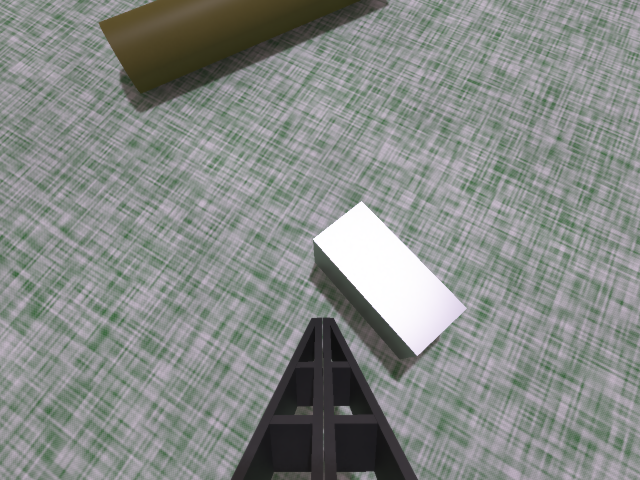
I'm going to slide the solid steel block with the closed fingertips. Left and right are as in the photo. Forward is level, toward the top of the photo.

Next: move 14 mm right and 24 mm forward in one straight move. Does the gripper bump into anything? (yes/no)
yes
